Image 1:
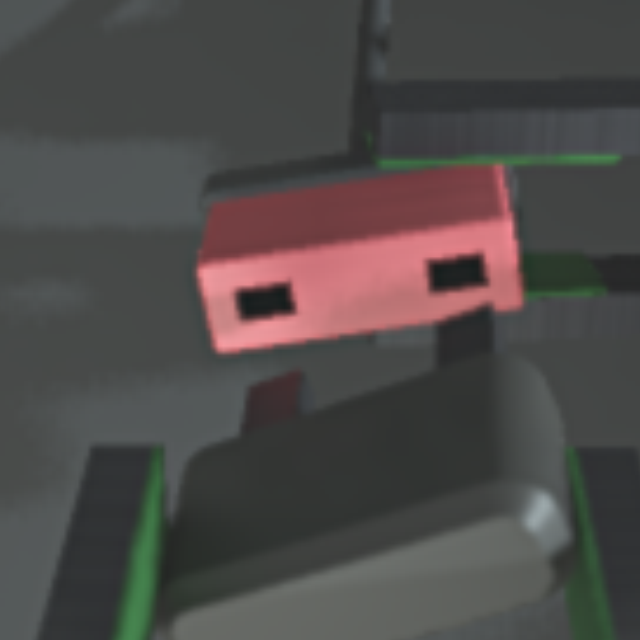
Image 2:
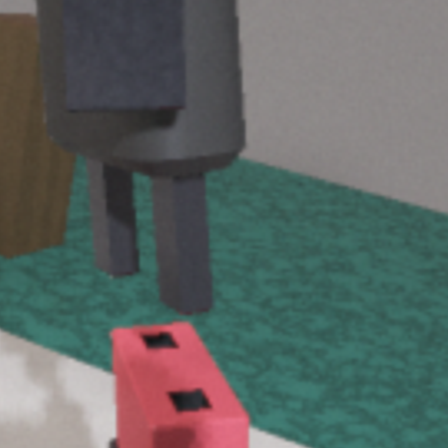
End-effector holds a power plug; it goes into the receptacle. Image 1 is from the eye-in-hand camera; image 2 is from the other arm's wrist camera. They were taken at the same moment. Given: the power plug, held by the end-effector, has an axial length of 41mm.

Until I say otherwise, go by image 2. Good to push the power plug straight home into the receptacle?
No. Swing the power plug's rear end 3° right and 2° toward the camera, pivoting on its leading end. Twist it 14° clockwise, as seen from its rear end. Shift the power plug 3 mm right and 2 mm away from the camera. Then slide it straight in.
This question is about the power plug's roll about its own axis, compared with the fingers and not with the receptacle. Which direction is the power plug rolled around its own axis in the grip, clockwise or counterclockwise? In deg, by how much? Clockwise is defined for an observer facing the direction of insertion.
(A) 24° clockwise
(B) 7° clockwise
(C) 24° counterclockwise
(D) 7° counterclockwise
C
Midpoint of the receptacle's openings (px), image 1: (360, 288)
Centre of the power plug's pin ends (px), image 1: (375, 357)
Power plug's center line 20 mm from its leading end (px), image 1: (368, 464)
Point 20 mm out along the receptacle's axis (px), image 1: (359, 376)
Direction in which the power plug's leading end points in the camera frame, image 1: [0.04, -0.35, 0.93]
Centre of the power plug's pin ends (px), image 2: (149, 289)
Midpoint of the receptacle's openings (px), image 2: (173, 368)
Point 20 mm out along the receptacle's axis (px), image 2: (168, 217)
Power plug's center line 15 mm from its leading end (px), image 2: (140, 170)
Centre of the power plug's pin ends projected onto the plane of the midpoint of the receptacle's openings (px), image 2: (152, 373)
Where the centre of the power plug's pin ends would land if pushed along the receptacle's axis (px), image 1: (375, 308)
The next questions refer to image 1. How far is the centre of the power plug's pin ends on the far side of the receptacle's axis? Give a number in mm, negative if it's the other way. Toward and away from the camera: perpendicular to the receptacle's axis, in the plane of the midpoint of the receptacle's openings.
3
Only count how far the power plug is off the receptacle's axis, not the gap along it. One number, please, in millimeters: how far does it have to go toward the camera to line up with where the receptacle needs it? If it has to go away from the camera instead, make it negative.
+3 mm
